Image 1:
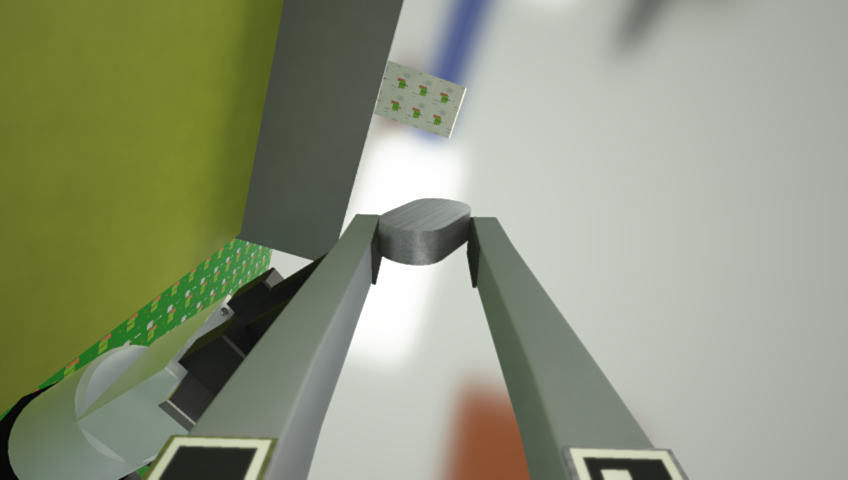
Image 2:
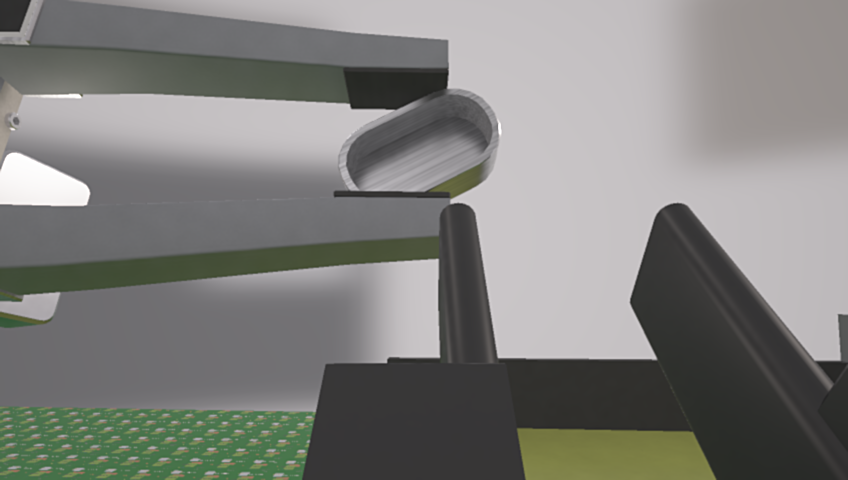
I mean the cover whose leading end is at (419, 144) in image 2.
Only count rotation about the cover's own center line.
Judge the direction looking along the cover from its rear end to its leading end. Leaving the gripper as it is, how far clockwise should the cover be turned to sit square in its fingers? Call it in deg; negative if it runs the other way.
-28
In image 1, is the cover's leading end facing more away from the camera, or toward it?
Away
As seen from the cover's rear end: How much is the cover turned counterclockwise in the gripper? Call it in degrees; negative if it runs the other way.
-28
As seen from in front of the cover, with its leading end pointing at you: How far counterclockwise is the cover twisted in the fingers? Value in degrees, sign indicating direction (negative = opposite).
28
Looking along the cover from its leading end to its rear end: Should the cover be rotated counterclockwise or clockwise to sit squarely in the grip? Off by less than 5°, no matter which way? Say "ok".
Clockwise
